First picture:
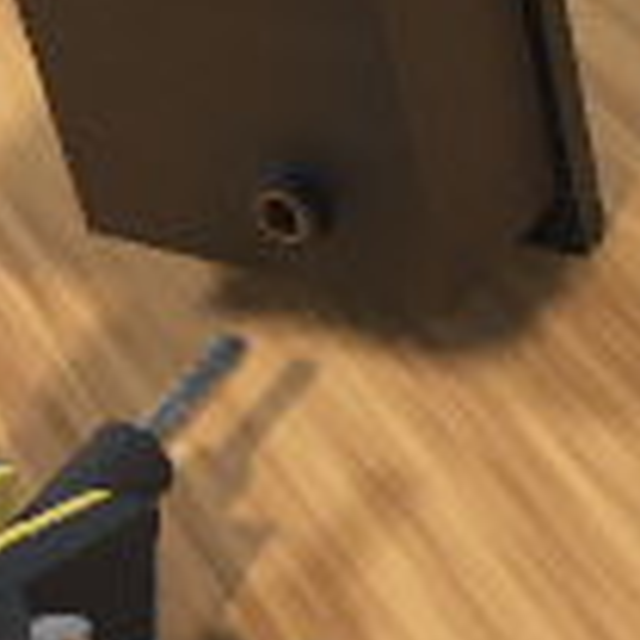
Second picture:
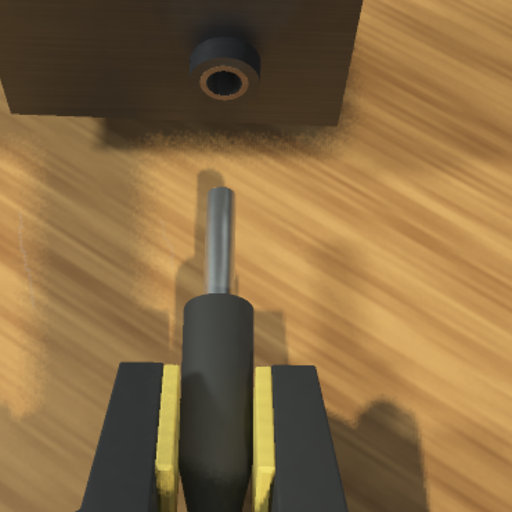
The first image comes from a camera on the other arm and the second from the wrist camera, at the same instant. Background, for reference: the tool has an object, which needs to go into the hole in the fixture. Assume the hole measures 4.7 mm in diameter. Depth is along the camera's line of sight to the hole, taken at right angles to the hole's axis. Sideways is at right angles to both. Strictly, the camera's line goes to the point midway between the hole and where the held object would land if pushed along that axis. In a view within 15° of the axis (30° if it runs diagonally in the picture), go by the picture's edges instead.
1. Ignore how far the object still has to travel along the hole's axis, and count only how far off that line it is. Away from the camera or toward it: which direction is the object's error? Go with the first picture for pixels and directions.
Away from the camera.
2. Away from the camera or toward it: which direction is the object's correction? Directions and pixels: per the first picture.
Toward the camera.
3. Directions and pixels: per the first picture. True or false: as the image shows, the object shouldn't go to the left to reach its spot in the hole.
False
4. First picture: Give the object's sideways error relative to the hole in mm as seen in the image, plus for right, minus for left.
+5.7 mm
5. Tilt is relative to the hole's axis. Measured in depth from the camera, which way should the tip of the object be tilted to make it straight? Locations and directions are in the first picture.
Toward the camera
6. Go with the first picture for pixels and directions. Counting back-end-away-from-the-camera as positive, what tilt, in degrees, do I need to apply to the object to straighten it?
2 degrees
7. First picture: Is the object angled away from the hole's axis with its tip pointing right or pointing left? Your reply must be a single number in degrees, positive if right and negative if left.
0
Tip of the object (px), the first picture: (236, 345)
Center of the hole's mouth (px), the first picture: (280, 217)
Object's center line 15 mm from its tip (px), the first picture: (152, 438)
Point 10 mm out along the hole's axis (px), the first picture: (224, 275)
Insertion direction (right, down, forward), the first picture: [0.42, -0.58, 0.70]
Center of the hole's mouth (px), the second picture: (224, 83)
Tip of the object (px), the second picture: (221, 192)
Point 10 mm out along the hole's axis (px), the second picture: (220, 146)
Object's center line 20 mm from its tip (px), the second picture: (218, 324)
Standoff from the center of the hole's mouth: 11.3 mm
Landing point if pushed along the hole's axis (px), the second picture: (225, 123)
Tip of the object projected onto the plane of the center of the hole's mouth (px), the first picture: (298, 278)
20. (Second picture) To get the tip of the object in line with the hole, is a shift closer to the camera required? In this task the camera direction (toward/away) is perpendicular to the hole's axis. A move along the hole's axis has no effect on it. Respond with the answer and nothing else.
Yes
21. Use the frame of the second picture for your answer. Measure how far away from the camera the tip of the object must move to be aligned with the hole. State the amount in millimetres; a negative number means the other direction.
-8.0
